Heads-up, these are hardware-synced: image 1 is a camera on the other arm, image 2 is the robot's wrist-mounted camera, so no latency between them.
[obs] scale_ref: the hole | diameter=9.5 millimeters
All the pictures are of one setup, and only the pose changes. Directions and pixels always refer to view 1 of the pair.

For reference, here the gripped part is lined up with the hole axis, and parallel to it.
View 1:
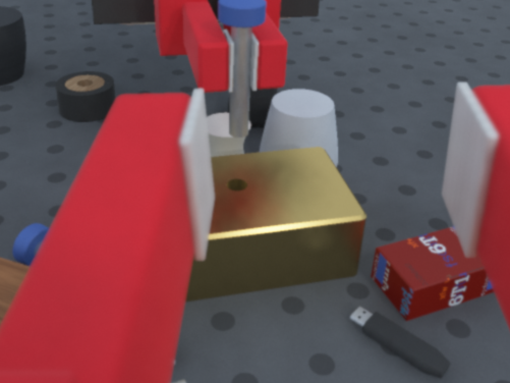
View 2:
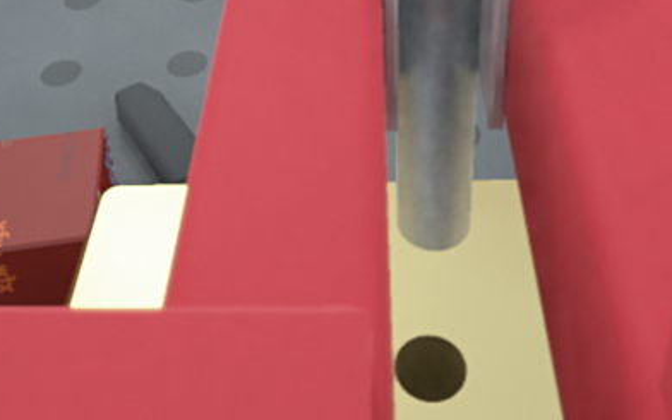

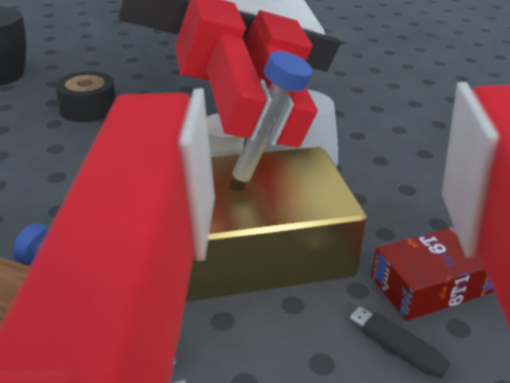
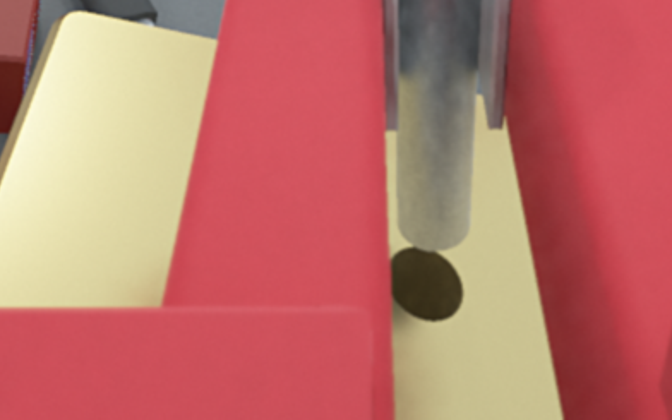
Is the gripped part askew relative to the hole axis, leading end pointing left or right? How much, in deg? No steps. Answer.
Left, 18°
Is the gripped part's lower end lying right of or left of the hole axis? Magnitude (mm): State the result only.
Right, 1.9 mm
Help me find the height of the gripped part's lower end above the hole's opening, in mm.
7.2 mm

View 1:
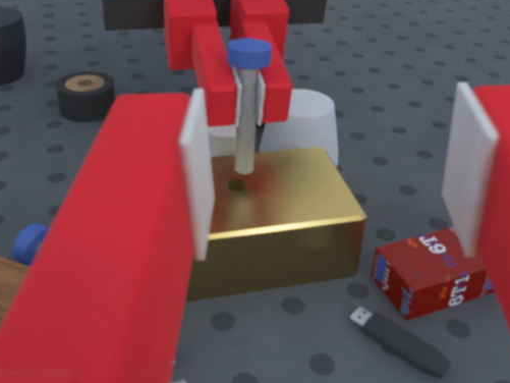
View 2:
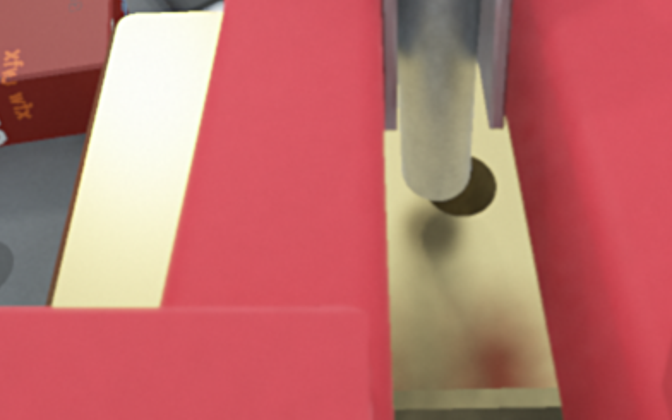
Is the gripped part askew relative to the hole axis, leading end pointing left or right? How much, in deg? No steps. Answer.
Left, 1°
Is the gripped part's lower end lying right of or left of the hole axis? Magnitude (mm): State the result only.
Right, 2.9 mm
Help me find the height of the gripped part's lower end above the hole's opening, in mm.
6.6 mm

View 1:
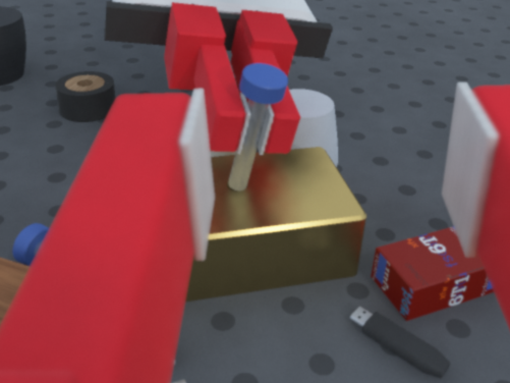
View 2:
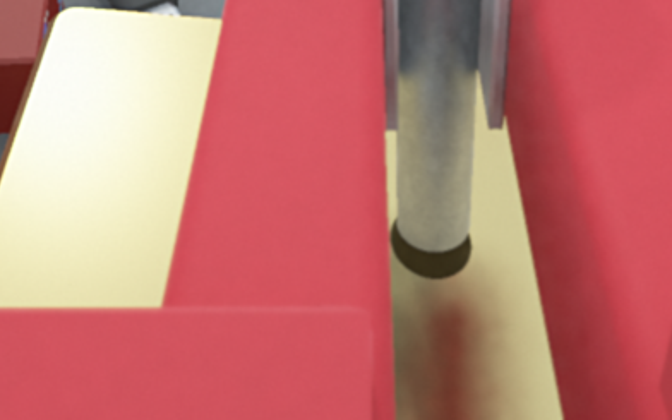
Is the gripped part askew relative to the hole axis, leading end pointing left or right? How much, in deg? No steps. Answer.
Left, 10°
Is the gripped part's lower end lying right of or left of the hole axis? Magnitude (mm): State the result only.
Right, 0.2 mm
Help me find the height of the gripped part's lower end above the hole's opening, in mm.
1.4 mm

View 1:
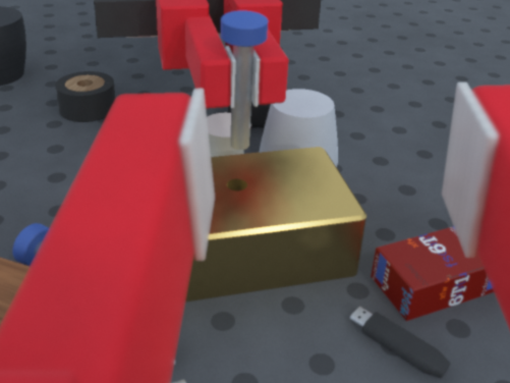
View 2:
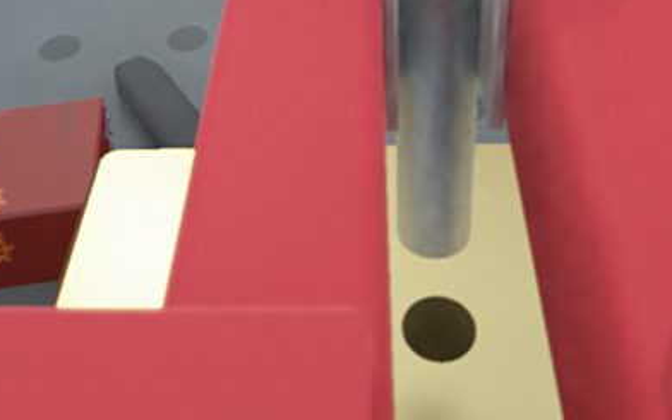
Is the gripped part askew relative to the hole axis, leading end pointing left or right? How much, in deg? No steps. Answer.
0°
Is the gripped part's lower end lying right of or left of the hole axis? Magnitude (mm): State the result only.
Right, 0.7 mm
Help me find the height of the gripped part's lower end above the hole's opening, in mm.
20.2 mm

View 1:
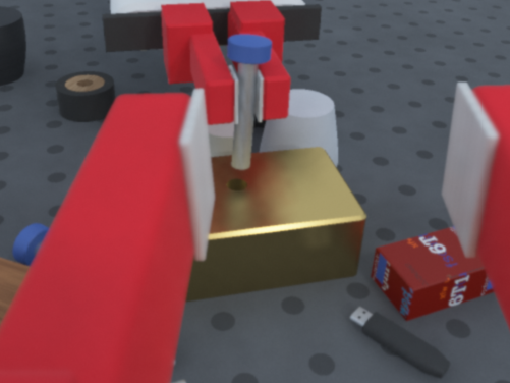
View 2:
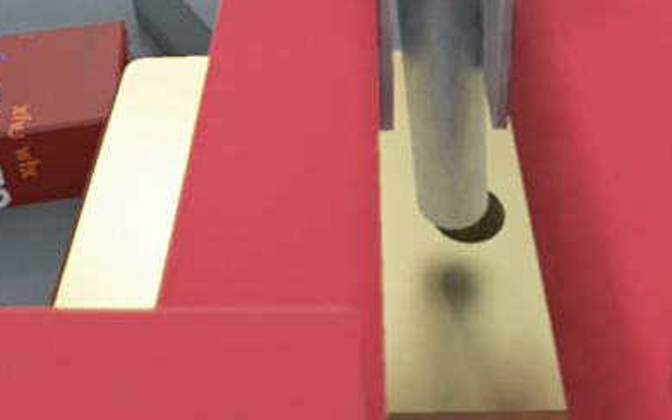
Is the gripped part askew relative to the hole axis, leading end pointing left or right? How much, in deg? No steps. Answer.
Left, 2°
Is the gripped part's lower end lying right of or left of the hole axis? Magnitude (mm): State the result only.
Right, 1.4 mm
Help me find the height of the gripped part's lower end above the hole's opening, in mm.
7.6 mm
